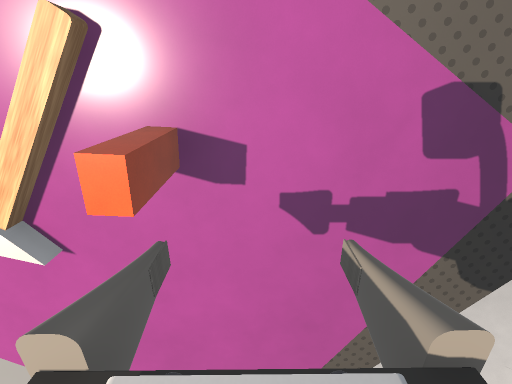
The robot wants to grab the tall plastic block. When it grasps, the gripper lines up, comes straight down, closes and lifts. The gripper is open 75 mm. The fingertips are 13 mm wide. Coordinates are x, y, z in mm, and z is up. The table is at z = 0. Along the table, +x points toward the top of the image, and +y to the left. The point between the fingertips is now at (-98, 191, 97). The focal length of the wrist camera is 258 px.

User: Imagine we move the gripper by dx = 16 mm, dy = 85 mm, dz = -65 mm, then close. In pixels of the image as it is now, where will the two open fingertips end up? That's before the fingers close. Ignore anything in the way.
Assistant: (64, 172) and (180, 171)

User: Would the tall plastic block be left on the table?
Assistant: No

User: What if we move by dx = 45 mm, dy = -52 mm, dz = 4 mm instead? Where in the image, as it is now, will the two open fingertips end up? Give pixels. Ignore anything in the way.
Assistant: (295, 151) and (506, 150)

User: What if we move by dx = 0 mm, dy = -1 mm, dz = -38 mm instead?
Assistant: (190, 213) and (322, 212)

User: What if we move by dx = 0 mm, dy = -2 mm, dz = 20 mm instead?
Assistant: (156, 286) and (364, 285)

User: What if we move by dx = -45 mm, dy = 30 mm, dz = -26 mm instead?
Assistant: (141, 291) and (267, 290)

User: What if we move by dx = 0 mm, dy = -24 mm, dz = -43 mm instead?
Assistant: (231, 208) and (358, 208)

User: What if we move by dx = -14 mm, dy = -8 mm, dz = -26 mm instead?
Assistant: (201, 246) and (337, 245)

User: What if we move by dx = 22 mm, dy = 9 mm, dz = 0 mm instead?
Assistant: (140, 207) and (326, 206)

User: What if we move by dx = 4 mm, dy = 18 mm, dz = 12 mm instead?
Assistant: (110, 262) and (304, 261)
